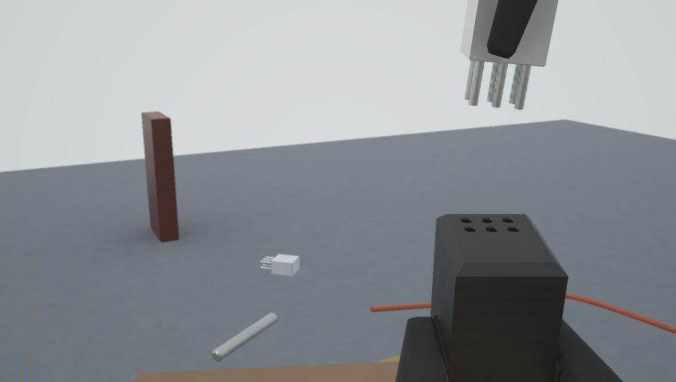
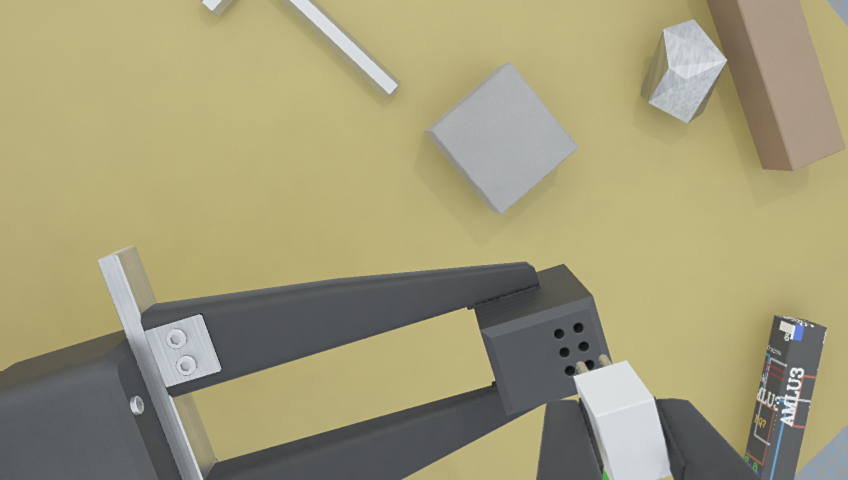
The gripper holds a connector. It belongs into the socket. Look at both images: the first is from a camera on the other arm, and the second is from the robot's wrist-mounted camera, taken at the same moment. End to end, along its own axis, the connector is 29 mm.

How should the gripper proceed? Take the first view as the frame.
Swing the connector's back end 5 degrees left, pivoting on its tip. Shift the connector 1.6 mm right. Then slide it straight in.
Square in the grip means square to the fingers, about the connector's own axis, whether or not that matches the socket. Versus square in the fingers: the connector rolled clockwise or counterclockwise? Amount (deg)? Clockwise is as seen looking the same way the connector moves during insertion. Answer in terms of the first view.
16 degrees counterclockwise
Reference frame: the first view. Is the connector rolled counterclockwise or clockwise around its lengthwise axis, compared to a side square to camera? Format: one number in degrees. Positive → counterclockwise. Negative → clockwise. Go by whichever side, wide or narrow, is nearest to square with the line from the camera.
14
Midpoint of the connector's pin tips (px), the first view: (493, 103)
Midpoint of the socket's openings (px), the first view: (489, 224)
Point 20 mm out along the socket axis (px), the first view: (496, 145)
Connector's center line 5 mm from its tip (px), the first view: (497, 81)
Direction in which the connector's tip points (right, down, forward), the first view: [-0.08, 0.93, 0.37]
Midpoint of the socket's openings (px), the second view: (574, 349)
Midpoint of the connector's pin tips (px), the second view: (597, 383)
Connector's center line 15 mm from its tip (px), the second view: (615, 413)
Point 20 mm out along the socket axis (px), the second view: (590, 375)
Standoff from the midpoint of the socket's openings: 29.9 mm
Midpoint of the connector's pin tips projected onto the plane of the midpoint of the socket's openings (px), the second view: (572, 343)
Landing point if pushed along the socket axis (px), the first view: (482, 224)
